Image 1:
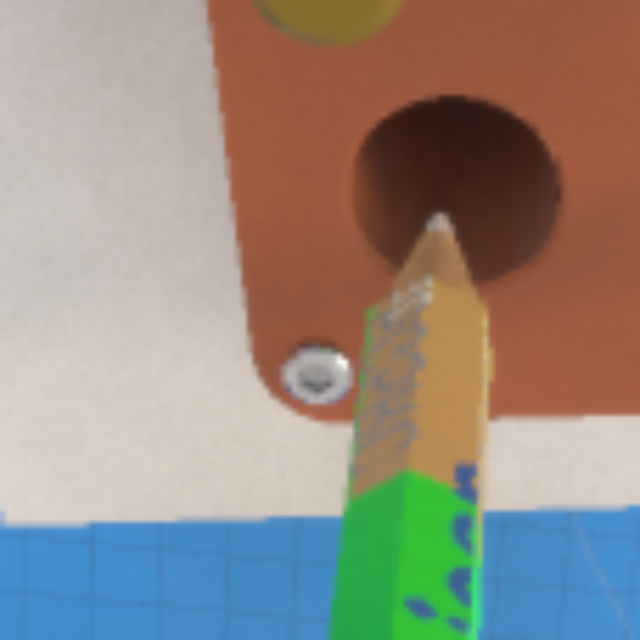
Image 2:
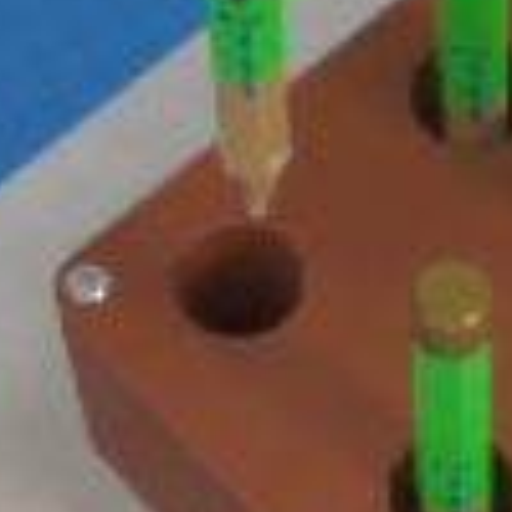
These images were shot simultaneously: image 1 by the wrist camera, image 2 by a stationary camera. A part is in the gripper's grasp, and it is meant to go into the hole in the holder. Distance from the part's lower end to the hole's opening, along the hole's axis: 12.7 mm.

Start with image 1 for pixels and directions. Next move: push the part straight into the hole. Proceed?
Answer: Not yet. Tilt the part's tail end 2.1° to the left, pivoting on its leading end. Shift the part 4.2 mm further from the camera. Then slide it straight in.
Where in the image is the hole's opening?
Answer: (454, 195)
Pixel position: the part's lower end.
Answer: (440, 218)
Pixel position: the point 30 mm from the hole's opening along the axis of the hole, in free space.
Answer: (424, 380)
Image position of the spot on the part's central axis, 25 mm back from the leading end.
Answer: (426, 381)
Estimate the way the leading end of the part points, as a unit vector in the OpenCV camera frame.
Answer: [-0.04, -0.49, 0.87]
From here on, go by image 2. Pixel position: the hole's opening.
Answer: (239, 278)
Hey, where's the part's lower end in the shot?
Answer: (258, 215)
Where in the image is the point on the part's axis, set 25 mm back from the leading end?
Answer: (252, 125)
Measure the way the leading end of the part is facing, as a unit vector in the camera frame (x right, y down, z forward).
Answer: [-0.02, 0.42, 0.91]
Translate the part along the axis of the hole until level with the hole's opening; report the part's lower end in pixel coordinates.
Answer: (264, 259)
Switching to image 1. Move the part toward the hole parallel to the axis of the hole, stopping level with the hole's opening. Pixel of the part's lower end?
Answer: (452, 147)
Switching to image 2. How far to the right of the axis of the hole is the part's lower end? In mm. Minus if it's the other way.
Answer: 3.6
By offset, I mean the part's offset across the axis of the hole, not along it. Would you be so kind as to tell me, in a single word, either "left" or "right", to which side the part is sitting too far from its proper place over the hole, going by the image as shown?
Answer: right
